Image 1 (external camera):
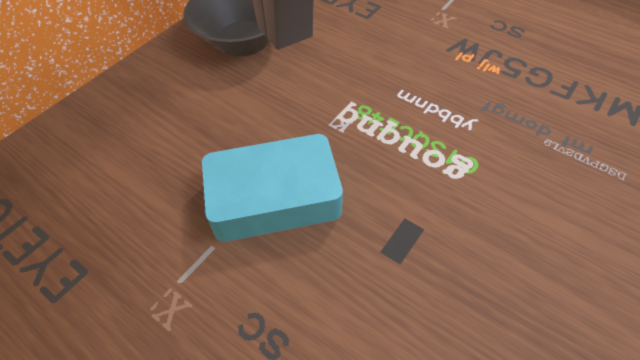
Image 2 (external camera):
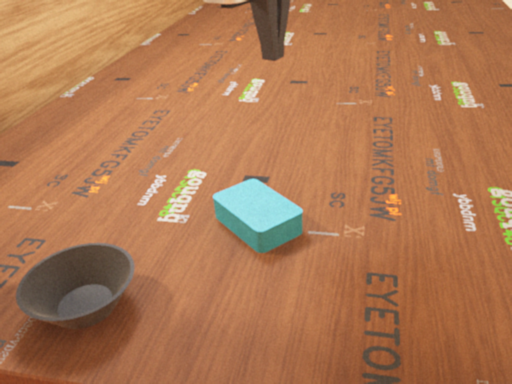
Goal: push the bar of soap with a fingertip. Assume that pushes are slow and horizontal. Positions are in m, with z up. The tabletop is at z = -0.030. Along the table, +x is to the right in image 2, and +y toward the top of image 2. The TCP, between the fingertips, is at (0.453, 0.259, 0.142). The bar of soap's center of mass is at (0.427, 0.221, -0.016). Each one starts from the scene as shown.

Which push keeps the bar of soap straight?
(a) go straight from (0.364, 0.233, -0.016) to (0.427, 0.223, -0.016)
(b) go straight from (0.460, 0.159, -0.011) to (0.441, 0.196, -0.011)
(b)

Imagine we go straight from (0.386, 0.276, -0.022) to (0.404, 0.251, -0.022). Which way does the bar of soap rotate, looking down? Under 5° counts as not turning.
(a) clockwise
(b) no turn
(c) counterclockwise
b

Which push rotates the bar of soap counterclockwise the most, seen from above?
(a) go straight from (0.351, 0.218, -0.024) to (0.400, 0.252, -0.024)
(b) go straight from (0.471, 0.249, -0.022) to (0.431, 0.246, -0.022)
(b)

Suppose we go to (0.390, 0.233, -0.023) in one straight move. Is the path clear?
No

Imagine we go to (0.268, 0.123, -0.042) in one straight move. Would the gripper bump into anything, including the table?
Yes
